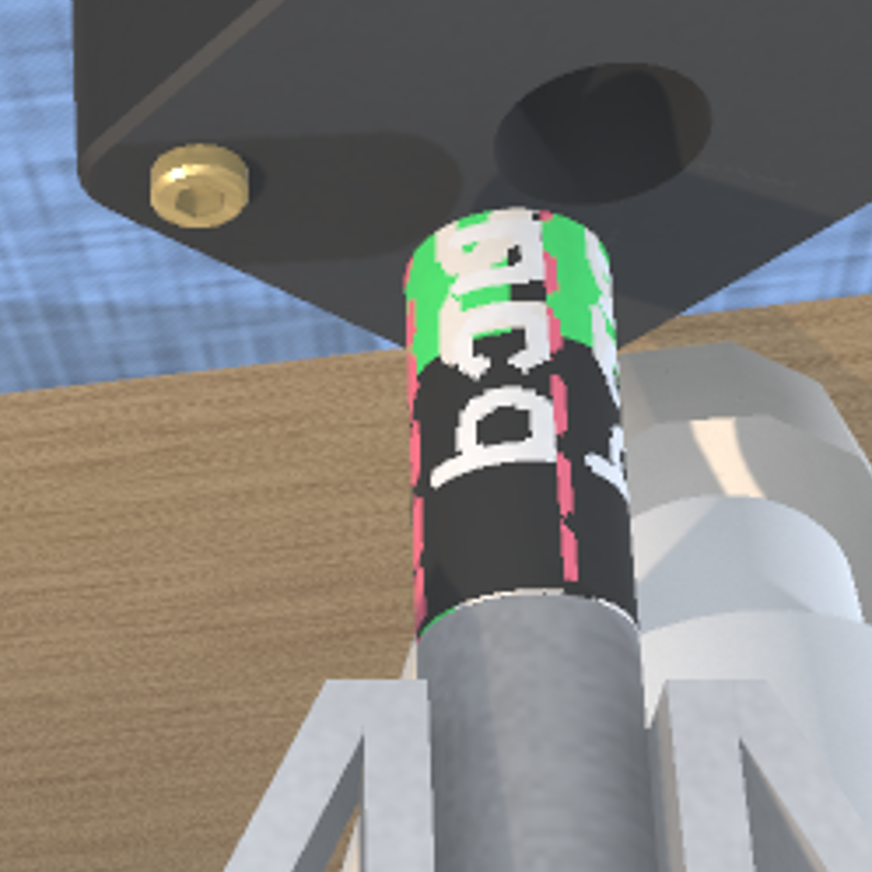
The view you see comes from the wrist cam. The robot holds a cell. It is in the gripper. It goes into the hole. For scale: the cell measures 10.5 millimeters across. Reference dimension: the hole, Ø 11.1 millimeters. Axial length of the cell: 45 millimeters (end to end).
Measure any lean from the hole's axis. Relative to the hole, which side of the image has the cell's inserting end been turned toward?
Right

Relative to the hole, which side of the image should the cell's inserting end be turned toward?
Left

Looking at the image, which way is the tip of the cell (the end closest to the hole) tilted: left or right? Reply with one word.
right

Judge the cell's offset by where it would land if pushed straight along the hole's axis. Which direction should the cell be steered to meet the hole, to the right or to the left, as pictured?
It should be steered to the right.

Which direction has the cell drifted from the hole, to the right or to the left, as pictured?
It has drifted to the left.

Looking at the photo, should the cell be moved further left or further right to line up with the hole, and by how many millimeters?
Further right, 5.7 mm

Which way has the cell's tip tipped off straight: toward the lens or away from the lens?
Away from the lens, by 5°.

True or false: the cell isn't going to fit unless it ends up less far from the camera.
True
